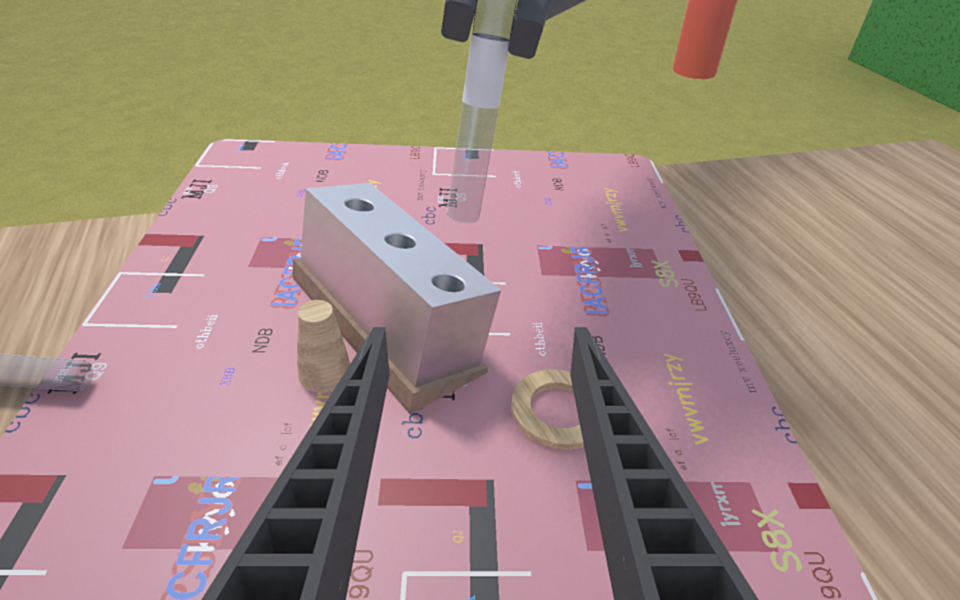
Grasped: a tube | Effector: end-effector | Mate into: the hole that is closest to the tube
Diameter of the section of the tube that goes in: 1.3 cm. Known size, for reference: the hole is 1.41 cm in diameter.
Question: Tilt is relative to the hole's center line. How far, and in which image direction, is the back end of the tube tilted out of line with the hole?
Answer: 4° to the left
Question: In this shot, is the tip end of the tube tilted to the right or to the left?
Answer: It's tilted to the right.
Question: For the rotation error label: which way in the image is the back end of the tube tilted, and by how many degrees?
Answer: Left, 4°
